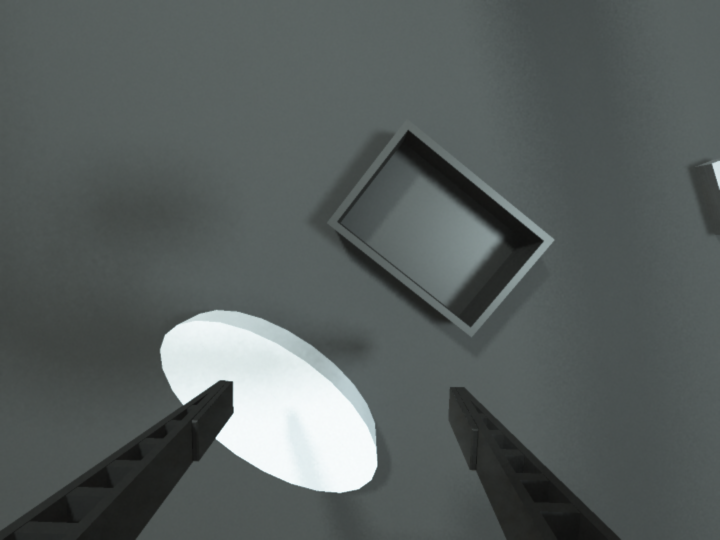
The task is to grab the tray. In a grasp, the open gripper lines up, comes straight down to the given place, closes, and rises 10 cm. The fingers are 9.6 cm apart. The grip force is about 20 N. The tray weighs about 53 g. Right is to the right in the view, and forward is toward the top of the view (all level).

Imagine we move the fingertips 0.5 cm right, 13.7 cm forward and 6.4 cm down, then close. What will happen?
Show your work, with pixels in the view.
Open fingertips: [273, 121] and [438, 124]
Their height above the table: 1.4 cm
Way in: clear.
The fingers overlap it by 1.7 cm from their tips.
They only catch its edge, so the first finger pushes it aside.
Answer: A finger catches its edge, and pushes it aside.

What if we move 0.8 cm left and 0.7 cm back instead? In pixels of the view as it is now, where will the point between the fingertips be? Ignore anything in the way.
[323, 413]

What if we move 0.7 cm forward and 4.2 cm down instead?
[346, 352]

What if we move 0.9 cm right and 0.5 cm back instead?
[361, 411]

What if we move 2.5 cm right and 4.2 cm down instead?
[391, 365]
